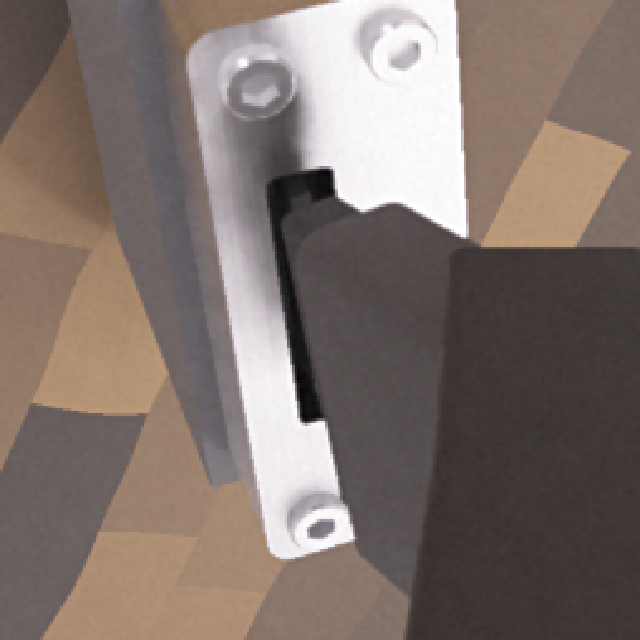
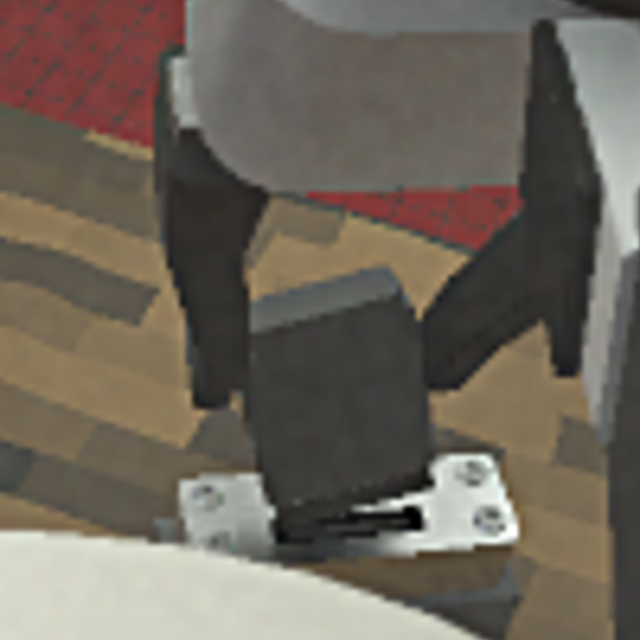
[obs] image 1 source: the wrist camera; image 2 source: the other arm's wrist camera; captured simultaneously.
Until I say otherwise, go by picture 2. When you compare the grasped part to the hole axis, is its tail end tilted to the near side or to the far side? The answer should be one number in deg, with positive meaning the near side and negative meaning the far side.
-6
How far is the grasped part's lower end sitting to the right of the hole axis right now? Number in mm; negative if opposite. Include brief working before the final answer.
Tip at [355, 500], hole at [349, 525]
Gap along the axis ≈ 8.0 mm
Pushed straight in, it lands at [349, 525]
Its miss has a component of 0.1 px right
Scale that way ≈ 4.95 px/mm
Offset = 0.1 / 4.95 = 0.0 mm
So: 0.0
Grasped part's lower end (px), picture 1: [340, 355]
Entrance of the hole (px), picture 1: [315, 302]
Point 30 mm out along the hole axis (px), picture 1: [419, 518]
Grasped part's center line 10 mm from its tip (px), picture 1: [395, 394]
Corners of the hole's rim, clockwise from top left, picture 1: [263, 180], [334, 163], [361, 409], [299, 428]
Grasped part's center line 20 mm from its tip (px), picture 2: [339, 422]
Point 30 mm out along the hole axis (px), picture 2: [373, 426]
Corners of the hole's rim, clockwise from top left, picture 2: [268, 520], [419, 505], [428, 530], [275, 546]
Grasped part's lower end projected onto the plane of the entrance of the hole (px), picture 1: [315, 302]
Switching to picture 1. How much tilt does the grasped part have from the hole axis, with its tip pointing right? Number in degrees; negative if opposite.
-16
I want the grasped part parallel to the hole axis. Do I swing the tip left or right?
Right
